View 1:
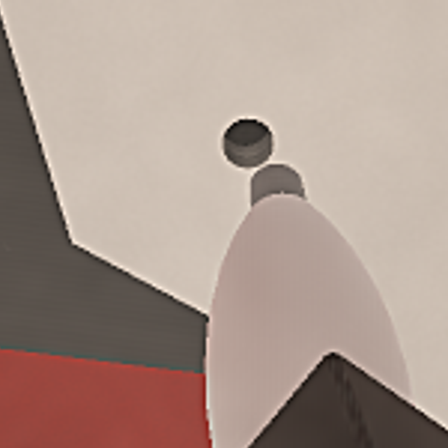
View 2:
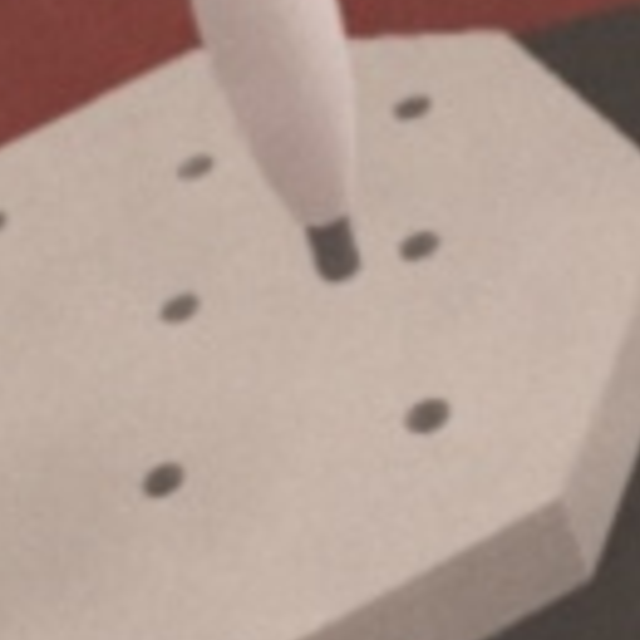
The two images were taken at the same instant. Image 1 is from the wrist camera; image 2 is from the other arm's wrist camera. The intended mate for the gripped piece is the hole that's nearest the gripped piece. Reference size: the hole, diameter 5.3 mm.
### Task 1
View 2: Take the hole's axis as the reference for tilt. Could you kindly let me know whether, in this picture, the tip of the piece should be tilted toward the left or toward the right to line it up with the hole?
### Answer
The tip should be tilted toward the right.
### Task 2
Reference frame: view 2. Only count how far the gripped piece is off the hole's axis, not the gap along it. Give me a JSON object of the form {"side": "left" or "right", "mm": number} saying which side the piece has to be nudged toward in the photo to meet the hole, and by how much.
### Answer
{"side": "right", "mm": 3}
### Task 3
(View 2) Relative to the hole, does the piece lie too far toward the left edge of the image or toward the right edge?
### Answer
It lies too far toward the left edge.
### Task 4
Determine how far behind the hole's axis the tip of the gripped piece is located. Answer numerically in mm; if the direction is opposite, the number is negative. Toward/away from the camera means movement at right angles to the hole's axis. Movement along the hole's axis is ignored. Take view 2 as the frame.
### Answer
2
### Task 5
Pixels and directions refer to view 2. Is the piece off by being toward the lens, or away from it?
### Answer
Away from the lens, 2 mm.
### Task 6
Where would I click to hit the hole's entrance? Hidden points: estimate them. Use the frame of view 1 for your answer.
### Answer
[248, 143]
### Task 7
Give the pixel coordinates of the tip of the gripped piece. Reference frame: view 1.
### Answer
[275, 187]
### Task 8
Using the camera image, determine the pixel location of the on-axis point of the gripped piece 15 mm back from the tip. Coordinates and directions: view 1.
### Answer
[289, 273]
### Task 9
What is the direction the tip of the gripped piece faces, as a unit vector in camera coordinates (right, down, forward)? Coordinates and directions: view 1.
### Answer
[0.03, -0.31, 0.95]
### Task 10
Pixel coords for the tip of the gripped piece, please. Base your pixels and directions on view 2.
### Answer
[339, 268]
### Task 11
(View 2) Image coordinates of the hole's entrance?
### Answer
[427, 415]
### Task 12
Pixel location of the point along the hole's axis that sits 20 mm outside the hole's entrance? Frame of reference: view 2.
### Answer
[369, 273]
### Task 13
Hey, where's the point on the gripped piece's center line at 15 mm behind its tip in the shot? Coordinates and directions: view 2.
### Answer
[304, 146]
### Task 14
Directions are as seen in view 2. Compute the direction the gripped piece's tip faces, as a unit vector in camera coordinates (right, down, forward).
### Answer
[0.20, 0.81, 0.55]
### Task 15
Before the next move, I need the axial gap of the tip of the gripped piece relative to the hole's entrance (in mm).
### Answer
21
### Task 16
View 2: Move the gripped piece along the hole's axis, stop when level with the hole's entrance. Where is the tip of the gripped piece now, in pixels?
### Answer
[401, 415]
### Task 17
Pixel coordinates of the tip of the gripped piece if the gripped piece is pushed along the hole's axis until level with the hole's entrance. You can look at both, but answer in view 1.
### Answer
[263, 117]
